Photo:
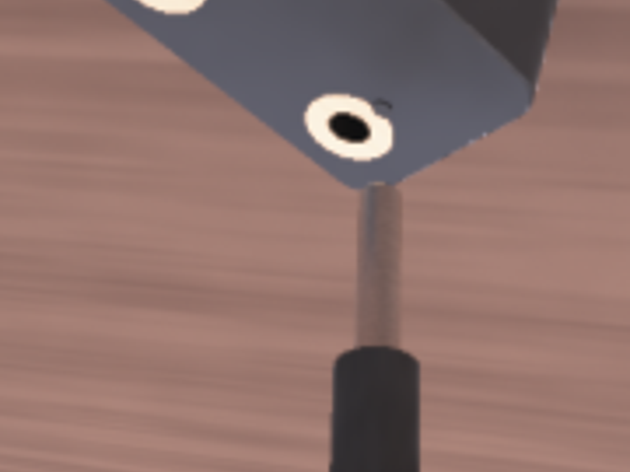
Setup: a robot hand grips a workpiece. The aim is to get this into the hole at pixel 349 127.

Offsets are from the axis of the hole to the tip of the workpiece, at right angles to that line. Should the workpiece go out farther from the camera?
Yes
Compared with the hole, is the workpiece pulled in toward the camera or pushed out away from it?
Pulled in
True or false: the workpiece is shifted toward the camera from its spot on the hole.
True
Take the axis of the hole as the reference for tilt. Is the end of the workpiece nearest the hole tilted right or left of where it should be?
left
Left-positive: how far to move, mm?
4.5 mm
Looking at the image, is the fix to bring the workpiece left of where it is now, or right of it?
The fix is to bring it left.
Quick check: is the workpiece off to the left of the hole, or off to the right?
It's off to the right.
